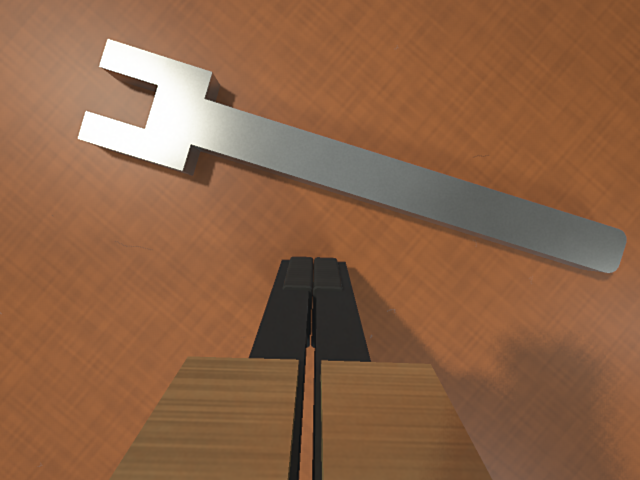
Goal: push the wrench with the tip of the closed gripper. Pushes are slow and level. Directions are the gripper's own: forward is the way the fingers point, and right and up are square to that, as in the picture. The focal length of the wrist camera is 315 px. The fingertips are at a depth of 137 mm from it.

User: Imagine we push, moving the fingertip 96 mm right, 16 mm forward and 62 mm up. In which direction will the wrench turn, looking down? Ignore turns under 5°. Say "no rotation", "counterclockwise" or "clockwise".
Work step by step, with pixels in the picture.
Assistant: The push goes from (313, 282) to (537, 144).
In the picture, it goes mostly right.
The center of mass is at (336, 168).
The push's line passes below the center of mass.
Pushing right, below the center of mass, turns it counterclockwise.
Answer: counterclockwise

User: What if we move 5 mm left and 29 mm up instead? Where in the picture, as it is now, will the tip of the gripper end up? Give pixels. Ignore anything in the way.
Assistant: (303, 215)

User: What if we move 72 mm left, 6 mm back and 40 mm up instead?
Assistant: (126, 183)
